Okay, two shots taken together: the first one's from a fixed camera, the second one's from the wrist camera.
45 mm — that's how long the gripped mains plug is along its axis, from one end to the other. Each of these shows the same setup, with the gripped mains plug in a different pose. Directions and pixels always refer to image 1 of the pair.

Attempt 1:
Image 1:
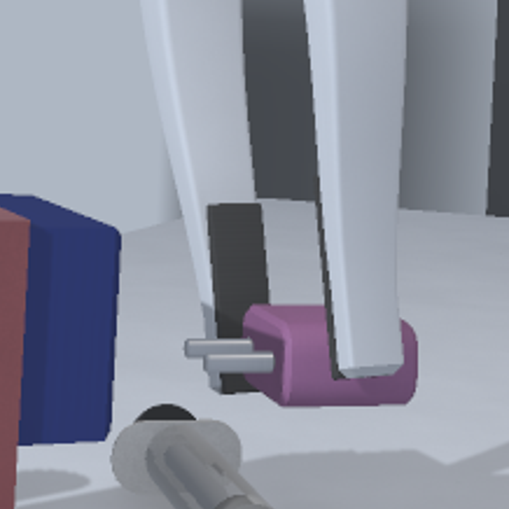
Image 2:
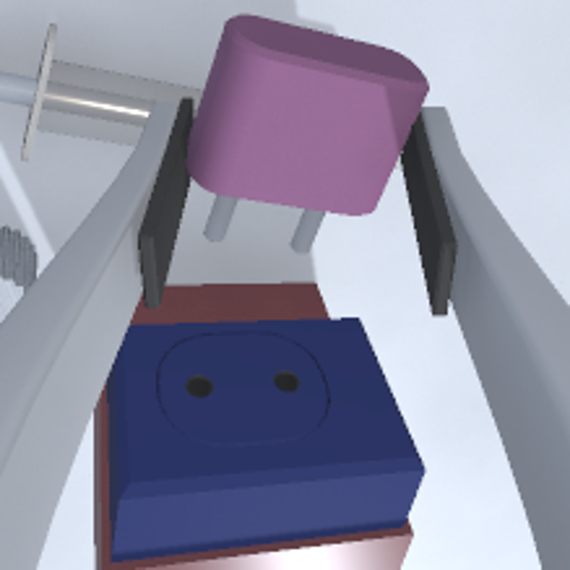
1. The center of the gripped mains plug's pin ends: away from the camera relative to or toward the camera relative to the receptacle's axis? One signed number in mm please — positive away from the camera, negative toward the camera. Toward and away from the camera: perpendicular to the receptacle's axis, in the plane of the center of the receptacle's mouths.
2
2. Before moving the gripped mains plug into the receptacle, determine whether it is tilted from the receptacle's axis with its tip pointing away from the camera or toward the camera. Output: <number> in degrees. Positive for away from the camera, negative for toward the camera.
8
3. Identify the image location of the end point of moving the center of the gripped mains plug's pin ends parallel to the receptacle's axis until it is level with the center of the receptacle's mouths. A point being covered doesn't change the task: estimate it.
[65, 359]
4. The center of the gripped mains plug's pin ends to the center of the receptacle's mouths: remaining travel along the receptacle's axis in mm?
29 mm

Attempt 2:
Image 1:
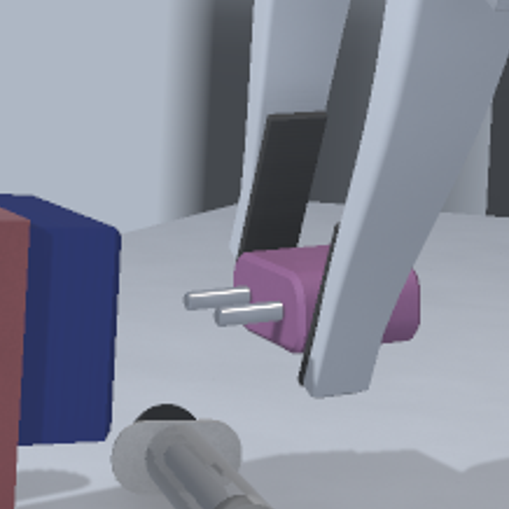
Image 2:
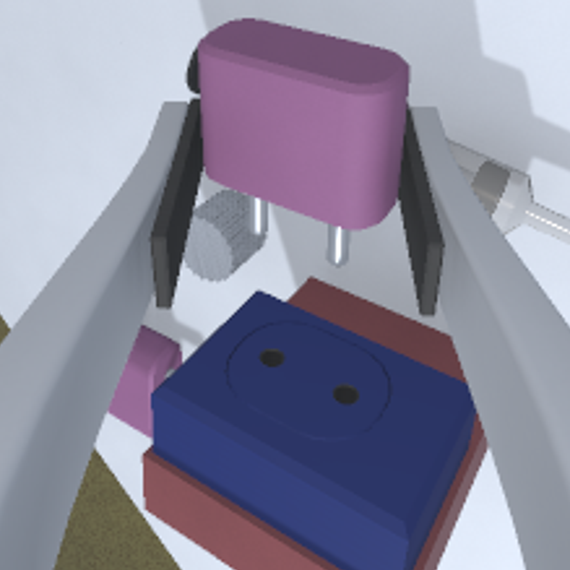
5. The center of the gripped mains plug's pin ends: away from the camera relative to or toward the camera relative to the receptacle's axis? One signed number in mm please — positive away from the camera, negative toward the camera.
6
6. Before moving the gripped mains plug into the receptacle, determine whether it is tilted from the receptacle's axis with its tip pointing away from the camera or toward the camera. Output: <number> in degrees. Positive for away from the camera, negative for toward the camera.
1
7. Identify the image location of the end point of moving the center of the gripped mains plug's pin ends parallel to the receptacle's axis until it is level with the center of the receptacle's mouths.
[60, 312]
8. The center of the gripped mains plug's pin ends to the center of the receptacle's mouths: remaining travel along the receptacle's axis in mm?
32 mm

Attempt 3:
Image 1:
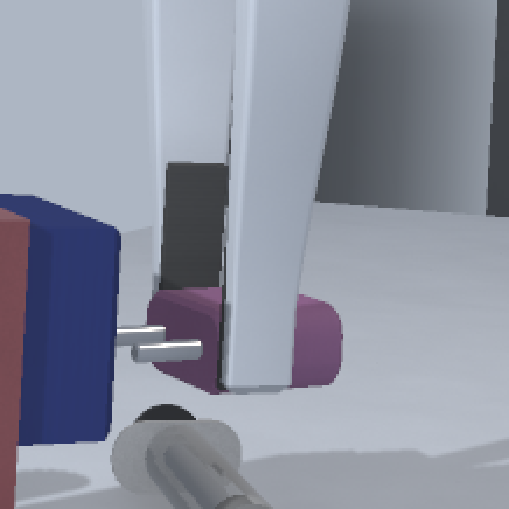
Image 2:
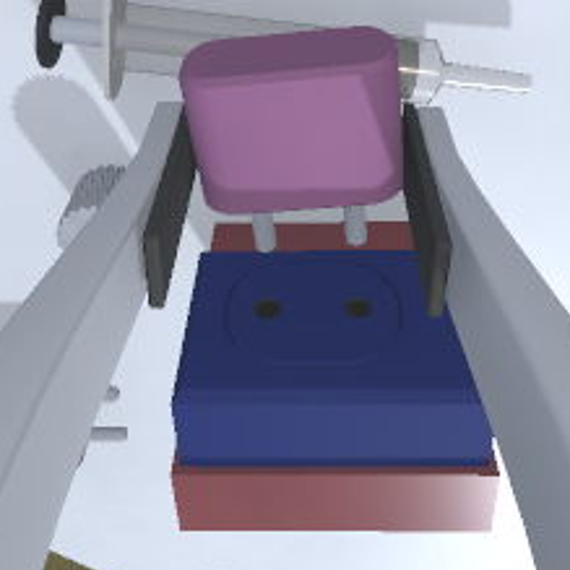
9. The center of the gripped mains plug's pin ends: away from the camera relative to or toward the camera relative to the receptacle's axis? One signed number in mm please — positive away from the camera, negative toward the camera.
1
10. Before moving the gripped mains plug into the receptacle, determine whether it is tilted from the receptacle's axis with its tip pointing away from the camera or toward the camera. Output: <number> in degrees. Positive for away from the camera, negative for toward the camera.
-4
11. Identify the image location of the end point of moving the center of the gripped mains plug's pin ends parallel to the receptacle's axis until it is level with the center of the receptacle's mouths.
[66, 346]
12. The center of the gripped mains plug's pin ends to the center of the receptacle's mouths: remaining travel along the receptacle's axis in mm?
11 mm

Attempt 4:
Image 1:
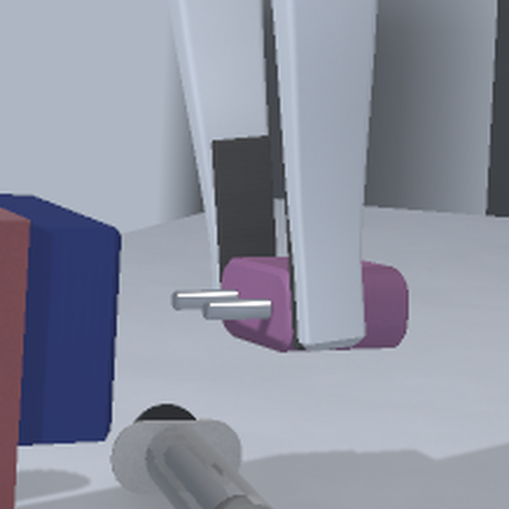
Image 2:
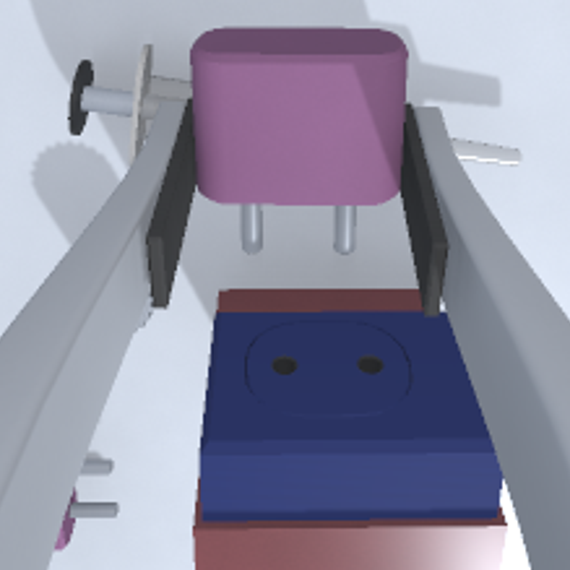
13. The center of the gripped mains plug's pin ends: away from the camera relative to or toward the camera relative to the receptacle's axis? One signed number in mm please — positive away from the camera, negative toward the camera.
7
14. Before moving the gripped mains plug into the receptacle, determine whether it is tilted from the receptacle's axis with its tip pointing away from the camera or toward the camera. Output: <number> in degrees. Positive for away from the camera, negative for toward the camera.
-1
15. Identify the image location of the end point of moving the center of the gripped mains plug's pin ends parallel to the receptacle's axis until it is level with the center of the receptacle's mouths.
[58, 307]
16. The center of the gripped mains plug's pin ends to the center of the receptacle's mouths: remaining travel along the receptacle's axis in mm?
30 mm

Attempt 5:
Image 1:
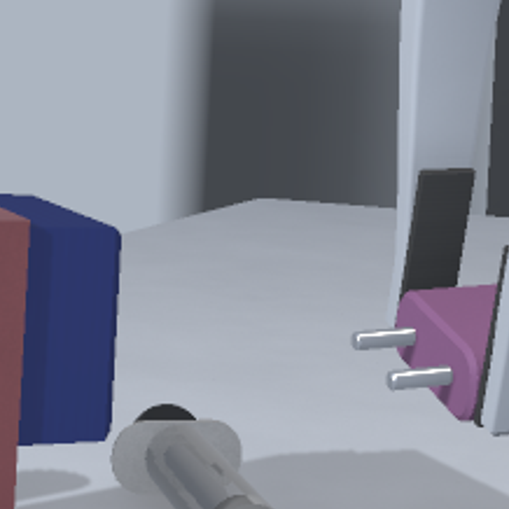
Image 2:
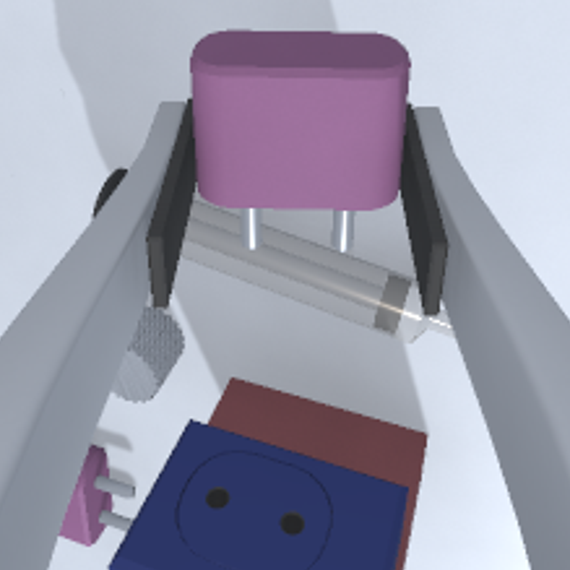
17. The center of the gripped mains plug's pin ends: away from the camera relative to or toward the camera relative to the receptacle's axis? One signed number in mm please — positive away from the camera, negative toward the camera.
-2
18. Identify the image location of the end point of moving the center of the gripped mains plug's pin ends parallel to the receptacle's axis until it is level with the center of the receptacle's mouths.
[71, 371]
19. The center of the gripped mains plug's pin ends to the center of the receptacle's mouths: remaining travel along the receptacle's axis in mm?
70 mm
